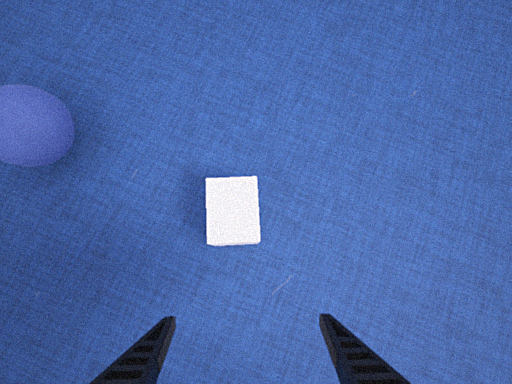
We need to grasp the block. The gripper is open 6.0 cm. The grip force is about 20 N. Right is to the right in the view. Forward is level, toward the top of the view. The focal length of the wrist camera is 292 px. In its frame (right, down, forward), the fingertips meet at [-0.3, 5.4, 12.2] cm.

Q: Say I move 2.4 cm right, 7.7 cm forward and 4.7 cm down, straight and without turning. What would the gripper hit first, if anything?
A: Nothing
